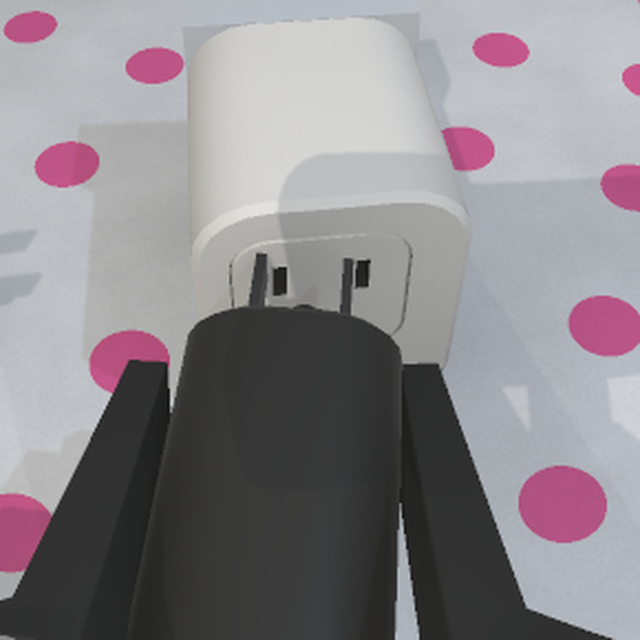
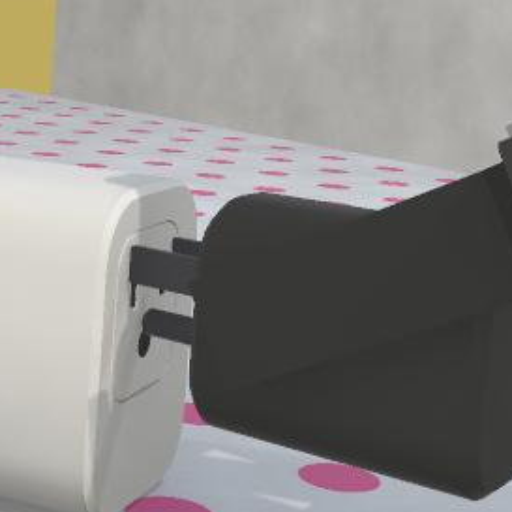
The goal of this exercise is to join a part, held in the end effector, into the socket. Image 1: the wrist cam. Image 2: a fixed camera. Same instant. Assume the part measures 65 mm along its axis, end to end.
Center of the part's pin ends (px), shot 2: (150, 287)
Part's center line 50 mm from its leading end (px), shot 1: (271, 596)
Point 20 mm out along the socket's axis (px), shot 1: (337, 404)
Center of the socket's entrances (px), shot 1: (320, 298)
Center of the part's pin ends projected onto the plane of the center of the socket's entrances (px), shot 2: (142, 286)
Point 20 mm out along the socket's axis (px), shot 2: (254, 328)
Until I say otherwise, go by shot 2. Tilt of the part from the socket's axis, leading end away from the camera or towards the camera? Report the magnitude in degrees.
Away, 11°
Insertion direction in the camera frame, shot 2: [-0.88, -0.11, 0.46]
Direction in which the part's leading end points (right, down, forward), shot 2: [-0.78, -0.13, 0.61]
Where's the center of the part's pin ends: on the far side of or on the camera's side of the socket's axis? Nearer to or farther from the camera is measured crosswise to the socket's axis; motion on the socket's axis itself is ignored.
Camera's side
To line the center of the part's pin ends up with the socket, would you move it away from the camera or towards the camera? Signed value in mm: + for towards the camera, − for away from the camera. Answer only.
-3.6
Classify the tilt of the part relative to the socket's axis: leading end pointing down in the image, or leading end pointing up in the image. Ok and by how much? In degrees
Up, 3°
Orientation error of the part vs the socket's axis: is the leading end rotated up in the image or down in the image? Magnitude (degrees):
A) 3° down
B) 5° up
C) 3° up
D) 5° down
C
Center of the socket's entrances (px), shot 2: (146, 309)
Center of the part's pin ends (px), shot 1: (305, 288)
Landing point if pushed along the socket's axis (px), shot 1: (304, 281)
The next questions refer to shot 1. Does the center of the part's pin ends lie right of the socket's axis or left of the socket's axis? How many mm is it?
Left, 2.2 mm
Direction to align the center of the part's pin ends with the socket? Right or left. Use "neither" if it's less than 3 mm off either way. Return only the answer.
neither
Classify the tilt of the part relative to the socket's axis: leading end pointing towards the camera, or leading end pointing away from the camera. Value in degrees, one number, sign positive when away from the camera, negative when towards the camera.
1
